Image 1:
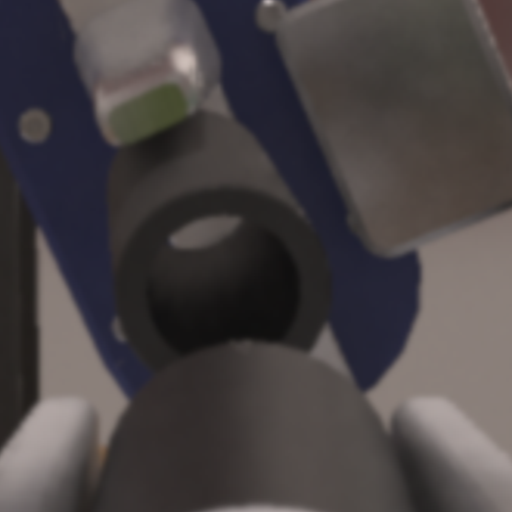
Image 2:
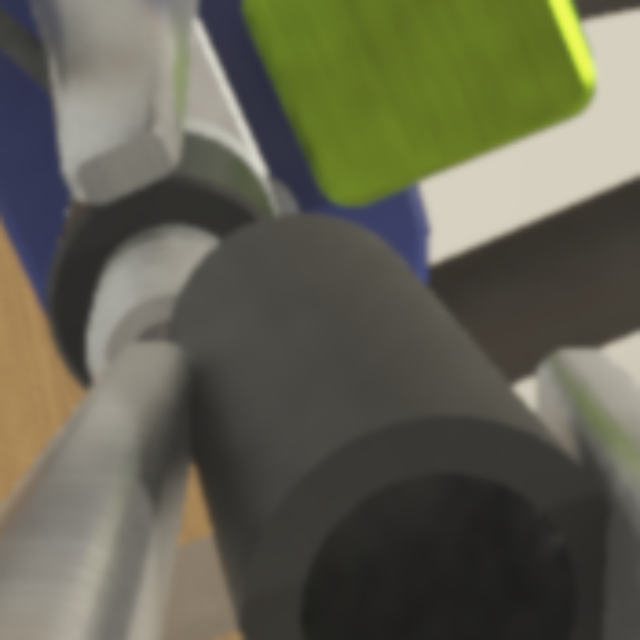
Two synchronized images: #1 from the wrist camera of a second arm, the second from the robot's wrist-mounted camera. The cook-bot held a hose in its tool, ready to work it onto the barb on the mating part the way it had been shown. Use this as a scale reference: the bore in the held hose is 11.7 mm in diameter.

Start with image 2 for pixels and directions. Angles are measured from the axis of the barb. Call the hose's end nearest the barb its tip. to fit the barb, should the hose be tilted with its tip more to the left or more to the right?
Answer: right

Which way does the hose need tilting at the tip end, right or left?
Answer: Right

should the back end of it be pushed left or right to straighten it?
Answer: left

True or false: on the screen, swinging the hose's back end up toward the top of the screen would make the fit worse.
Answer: False

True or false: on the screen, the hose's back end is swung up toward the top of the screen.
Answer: False

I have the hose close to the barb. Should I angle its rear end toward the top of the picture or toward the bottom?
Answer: Top

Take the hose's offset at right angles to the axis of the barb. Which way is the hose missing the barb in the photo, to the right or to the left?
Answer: It's missing it to the right.

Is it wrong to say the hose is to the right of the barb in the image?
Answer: No

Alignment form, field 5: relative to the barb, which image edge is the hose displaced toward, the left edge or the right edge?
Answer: Right edge

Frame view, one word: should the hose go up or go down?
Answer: down

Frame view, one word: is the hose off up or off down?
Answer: up

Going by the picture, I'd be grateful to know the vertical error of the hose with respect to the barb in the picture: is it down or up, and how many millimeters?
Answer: Up, 1.6 mm
